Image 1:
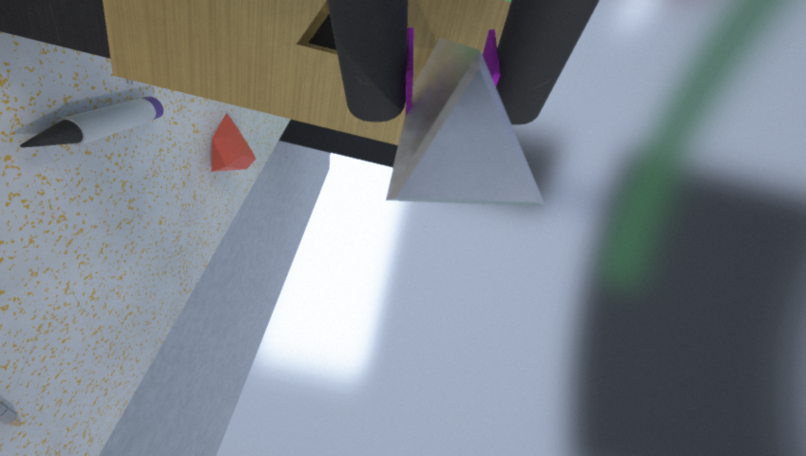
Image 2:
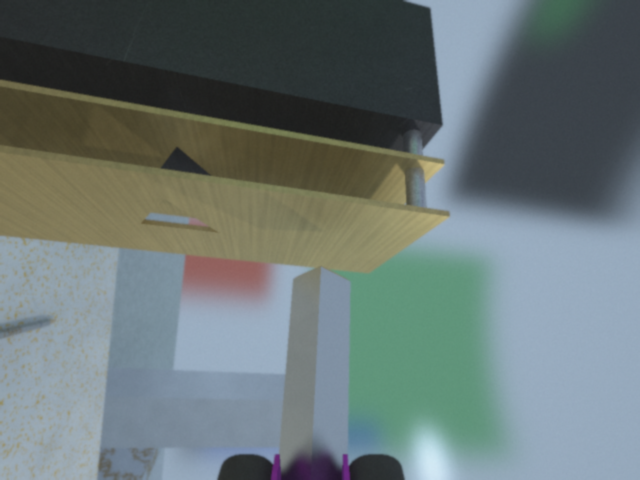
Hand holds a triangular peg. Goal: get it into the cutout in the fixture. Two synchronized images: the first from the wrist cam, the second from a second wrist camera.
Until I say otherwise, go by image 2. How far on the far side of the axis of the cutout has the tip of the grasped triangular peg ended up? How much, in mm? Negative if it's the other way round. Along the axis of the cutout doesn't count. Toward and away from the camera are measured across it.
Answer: 0.2

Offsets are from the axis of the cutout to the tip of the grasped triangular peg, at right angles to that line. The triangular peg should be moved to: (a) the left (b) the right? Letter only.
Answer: a

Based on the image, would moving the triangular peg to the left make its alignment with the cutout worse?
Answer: No

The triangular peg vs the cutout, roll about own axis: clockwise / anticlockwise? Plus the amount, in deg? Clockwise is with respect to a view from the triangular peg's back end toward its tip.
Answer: 12° anticlockwise
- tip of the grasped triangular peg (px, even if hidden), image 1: (438, 70)
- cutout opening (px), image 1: (327, 33)
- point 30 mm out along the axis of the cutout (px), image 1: (302, 33)
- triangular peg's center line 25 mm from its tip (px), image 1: (441, 78)
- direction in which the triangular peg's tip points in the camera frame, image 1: [0.05, -0.47, 0.88]
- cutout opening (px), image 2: (175, 219)
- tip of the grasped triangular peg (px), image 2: (321, 273)
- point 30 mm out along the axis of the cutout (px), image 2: (149, 336)
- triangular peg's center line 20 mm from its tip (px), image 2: (318, 347)
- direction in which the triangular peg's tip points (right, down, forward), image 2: [0.05, -0.94, 0.34]
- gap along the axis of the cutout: 10.4 mm
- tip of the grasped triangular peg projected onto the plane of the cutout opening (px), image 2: (323, 240)
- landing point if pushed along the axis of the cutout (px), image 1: (437, 68)

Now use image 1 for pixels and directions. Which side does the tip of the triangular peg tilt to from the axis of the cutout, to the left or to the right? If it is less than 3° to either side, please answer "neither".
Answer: neither
